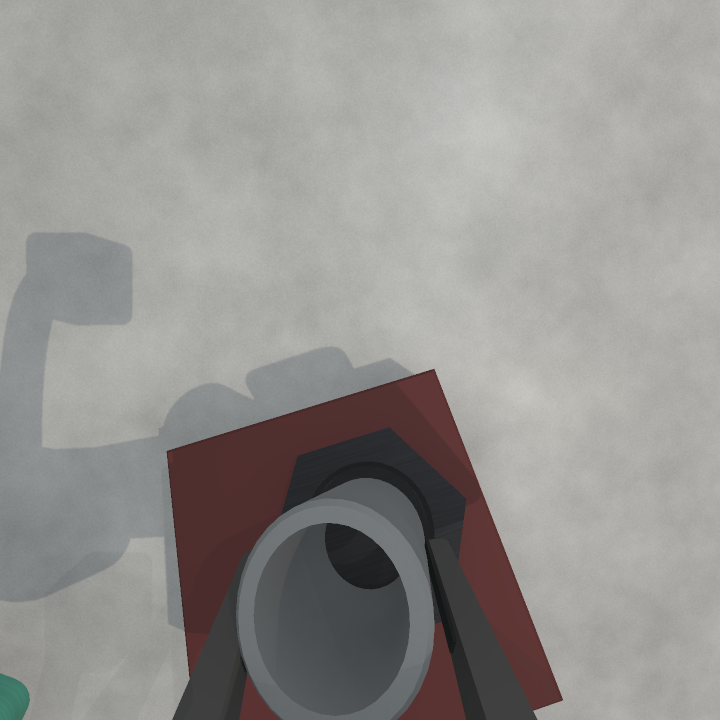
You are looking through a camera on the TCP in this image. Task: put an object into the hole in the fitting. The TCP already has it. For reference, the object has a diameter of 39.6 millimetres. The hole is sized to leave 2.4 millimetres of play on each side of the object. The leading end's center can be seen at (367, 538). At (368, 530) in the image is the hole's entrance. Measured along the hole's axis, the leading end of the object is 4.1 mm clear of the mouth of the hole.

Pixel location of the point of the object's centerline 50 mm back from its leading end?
(330, 608)
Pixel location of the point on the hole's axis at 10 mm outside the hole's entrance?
(367, 537)
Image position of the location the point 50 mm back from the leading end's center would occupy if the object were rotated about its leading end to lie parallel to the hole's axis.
(358, 607)
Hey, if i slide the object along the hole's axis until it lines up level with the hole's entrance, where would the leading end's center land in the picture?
(367, 535)
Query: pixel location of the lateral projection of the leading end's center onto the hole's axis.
(367, 533)
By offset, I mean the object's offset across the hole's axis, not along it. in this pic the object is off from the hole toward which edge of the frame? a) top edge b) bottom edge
b
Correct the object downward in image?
No
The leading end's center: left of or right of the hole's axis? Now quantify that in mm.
Left, 0.2 mm
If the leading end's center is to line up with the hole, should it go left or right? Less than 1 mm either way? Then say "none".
none
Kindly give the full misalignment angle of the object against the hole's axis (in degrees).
6°
